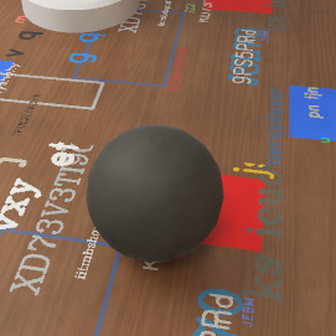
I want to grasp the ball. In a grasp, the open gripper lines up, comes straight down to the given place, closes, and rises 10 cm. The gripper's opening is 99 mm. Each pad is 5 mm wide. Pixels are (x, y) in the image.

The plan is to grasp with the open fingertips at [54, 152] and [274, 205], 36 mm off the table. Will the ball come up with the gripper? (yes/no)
yes
